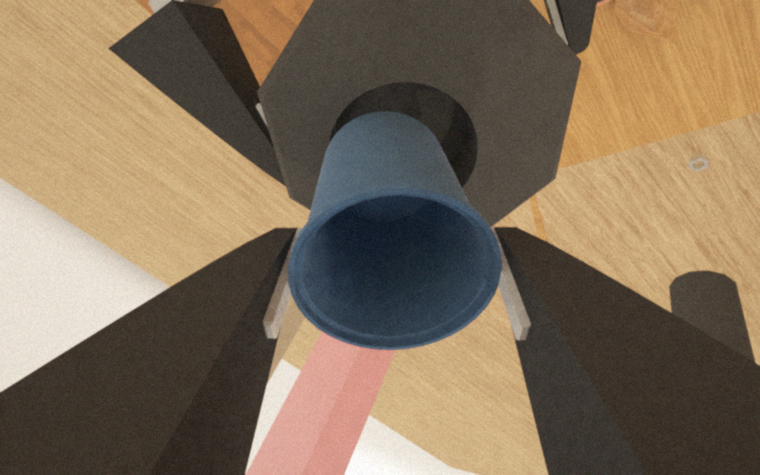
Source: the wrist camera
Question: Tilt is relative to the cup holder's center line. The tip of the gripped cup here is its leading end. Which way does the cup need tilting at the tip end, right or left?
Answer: Right
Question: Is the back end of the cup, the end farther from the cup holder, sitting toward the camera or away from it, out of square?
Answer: Toward the camera
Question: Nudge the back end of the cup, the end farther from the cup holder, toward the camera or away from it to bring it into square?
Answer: Away from it
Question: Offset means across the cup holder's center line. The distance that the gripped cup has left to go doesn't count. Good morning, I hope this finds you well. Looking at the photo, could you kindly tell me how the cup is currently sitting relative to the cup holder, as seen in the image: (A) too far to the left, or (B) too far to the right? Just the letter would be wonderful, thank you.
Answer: A
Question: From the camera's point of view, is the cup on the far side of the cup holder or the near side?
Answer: The far side
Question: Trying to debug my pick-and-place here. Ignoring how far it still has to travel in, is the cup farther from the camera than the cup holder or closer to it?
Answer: Farther
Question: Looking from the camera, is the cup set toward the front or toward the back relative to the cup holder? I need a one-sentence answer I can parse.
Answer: It is set toward the back.
